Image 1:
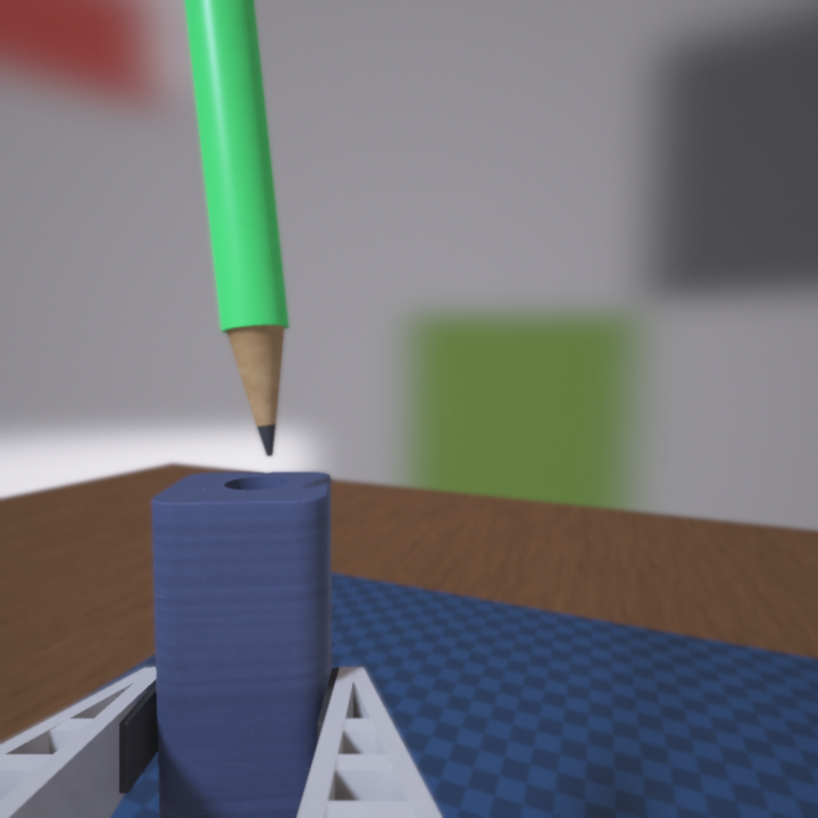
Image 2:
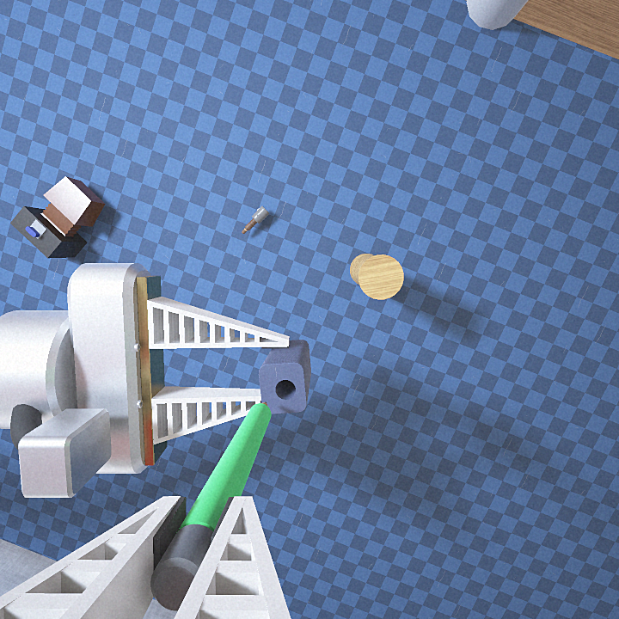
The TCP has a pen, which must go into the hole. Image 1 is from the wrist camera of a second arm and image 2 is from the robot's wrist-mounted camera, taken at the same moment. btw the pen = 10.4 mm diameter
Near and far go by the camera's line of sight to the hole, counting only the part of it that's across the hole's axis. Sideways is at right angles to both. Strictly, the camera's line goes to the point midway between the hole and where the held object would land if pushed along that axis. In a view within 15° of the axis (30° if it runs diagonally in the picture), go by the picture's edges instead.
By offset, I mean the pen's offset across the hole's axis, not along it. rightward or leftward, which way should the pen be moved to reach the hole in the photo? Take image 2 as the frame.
rightward
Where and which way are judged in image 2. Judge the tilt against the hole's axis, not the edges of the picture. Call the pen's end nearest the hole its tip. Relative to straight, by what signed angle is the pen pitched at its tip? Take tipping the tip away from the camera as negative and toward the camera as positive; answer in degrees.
-6°
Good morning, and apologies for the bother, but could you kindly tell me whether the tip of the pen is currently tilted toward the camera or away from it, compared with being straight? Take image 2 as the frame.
Away
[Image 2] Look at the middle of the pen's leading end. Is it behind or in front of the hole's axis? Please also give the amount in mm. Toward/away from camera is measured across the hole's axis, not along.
behind, 7.9 mm
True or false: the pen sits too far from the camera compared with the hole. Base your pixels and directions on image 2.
True
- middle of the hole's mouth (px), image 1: (256,483)
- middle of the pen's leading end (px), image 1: (269,456)
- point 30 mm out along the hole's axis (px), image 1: (254,313)
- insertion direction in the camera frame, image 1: [-0.01, 1.00, 0.06]
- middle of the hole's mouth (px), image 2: (285,389)
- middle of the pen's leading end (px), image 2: (265,402)
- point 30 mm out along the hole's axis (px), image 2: (278,412)
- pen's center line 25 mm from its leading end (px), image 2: (258,417)
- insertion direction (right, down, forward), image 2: [0.06, -0.12, 0.99]
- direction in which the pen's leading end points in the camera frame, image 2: [0.03, -0.02, 1.00]
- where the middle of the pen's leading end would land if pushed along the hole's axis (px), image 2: (267,398)
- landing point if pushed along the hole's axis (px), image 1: (270,496)
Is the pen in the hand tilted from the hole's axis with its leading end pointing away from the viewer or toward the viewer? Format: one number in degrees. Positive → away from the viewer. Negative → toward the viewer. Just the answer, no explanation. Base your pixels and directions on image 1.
-3
